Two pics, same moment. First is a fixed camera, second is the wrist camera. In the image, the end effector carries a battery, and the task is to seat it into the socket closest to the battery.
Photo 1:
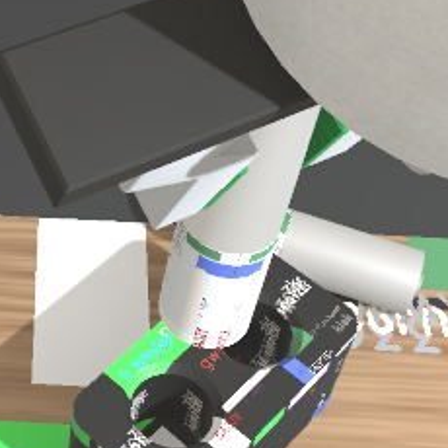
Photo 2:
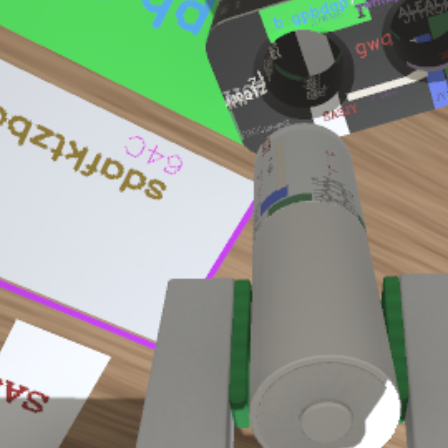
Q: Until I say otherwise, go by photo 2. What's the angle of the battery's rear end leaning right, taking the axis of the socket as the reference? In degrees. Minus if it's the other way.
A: +2.5
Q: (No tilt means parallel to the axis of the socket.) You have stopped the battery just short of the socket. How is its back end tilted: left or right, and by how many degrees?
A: Right, 2.5°
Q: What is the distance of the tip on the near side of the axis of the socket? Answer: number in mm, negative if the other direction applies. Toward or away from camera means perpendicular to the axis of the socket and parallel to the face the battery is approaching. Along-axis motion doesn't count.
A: -3
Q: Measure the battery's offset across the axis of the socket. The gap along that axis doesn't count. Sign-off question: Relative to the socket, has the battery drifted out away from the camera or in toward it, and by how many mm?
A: Out away from the camera, 3 mm
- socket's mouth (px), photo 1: [172, 405]
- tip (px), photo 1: [203, 311]
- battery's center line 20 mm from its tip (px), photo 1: [221, 247]
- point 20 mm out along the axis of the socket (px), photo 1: [183, 356]
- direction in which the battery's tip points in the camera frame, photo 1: [-0.04, 0.72, 0.69]
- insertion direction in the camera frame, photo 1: [0.00, 0.71, 0.71]
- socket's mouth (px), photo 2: [304, 73]
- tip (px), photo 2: [303, 166]
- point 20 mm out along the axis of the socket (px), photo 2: [303, 108]
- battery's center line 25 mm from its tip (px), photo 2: [309, 238]
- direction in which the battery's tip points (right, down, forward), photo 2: [-0.07, -0.49, 0.87]
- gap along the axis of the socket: 40 mm
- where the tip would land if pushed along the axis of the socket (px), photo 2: [304, 84]
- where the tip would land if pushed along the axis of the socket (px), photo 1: [179, 415]
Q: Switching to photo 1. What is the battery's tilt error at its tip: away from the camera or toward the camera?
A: The tip is off by 1.9° toward the camera.
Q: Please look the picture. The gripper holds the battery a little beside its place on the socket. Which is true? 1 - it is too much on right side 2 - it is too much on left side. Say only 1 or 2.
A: 1
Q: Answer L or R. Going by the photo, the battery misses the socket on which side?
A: R
